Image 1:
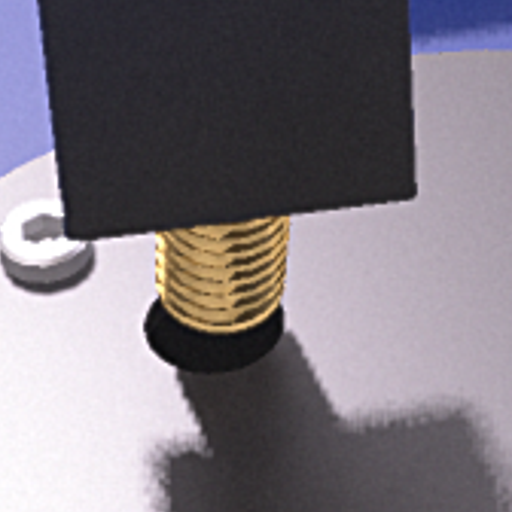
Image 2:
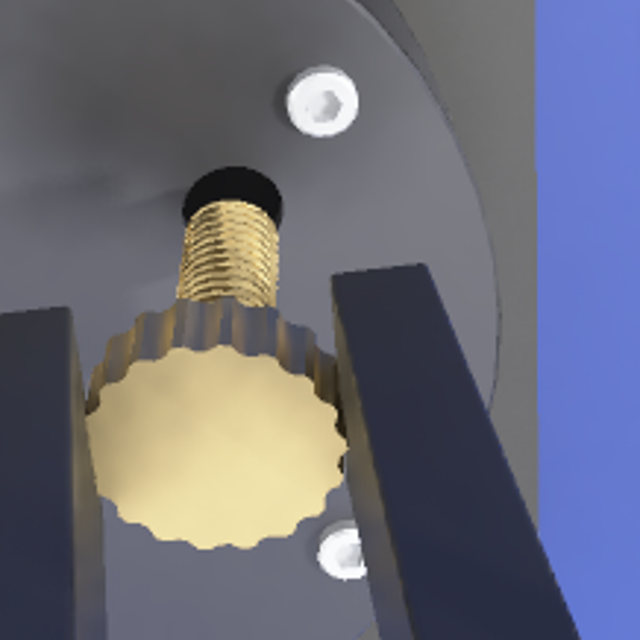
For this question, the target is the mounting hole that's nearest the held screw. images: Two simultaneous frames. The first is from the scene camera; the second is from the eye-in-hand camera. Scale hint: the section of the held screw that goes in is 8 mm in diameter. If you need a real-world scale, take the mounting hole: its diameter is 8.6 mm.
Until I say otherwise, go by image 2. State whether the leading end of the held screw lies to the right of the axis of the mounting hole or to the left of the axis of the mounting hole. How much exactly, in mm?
0 mm

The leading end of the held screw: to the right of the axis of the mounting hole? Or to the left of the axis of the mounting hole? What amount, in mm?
0 mm

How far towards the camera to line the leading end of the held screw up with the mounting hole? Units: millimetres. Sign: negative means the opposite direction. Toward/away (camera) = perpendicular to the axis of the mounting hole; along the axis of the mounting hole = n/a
1

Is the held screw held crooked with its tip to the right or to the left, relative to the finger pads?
right

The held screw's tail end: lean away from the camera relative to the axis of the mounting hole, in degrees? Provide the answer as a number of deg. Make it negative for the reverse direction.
4.7

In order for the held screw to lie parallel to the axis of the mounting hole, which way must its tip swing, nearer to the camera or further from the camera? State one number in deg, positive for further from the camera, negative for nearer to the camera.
4.7
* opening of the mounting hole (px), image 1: (214, 322)
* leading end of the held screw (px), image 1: (220, 284)
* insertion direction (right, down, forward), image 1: [0.04, 0.80, 0.60]
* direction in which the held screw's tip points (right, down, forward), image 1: [-0.07, 0.73, 0.69]
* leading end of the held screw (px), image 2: (231, 237)
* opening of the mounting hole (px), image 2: (233, 211)
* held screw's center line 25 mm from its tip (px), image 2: (215, 427)
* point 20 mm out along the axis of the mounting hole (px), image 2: (252, 332)
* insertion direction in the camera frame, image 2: [-0.08, -0.47, 0.88]
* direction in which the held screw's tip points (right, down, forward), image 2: [0.04, -0.55, 0.83]
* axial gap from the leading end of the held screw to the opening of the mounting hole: 3 mm
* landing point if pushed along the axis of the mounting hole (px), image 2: (228, 217)
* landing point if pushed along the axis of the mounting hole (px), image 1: (224, 326)
